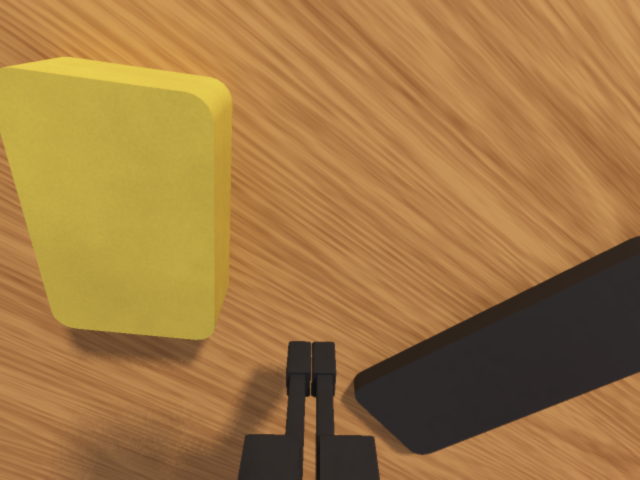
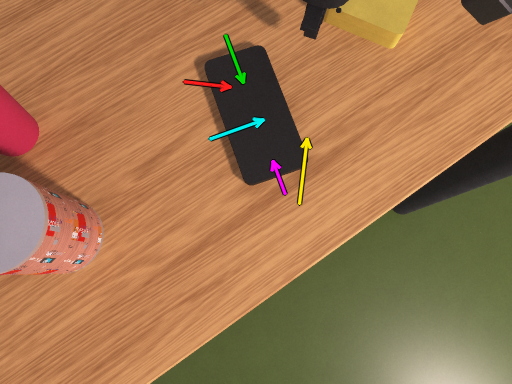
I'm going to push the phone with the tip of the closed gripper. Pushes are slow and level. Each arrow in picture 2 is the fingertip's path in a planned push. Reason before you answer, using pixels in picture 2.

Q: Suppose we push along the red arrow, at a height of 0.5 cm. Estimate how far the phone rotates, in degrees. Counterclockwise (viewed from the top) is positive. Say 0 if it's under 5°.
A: Center of mass: [254, 113]
Path: [184, 81] to [229, 87]
Looking along the push, its line passes 2.7 cm left of the center of mass.
Pushing on the left turns it clockwise.
Answer: -17
